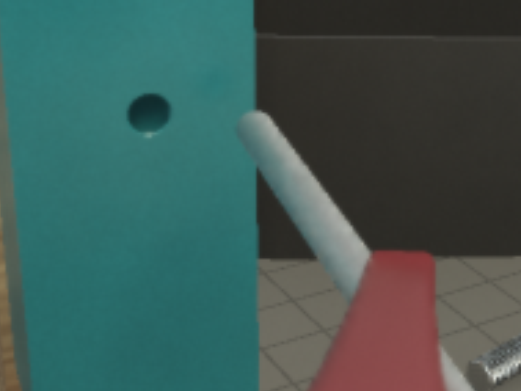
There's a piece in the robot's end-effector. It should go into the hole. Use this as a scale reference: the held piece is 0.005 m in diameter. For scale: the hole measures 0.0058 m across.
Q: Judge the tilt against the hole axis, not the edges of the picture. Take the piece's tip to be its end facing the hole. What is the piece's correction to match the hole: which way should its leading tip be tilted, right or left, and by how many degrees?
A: Left, 2 degrees

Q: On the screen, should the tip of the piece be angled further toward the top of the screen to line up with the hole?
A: No

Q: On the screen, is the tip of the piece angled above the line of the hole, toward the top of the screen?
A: Yes

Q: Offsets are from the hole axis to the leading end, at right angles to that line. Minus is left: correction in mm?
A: -11.8 mm

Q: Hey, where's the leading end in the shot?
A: (254, 128)

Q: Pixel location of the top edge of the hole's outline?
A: (147, 95)

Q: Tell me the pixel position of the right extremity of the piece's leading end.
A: (272, 125)

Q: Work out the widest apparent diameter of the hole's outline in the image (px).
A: 43

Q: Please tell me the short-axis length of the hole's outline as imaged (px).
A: 39

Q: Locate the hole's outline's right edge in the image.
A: (170, 111)

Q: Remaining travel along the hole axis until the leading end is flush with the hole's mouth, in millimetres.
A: 9.9 mm

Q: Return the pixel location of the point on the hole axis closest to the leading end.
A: (166, 139)

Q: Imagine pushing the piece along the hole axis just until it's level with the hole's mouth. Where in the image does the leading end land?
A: (233, 104)
